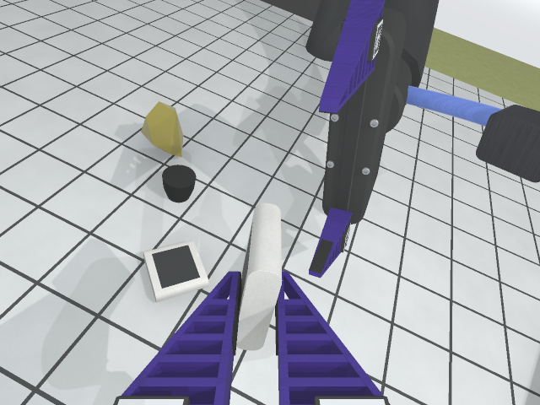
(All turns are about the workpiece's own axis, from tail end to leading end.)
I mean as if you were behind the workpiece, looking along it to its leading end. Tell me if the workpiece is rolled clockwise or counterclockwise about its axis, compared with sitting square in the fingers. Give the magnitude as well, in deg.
Clockwise, 11 degrees

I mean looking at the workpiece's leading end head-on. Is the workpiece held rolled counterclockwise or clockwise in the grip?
Counterclockwise

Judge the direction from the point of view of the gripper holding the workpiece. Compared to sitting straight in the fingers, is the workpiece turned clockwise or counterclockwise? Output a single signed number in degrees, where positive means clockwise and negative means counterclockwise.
+11
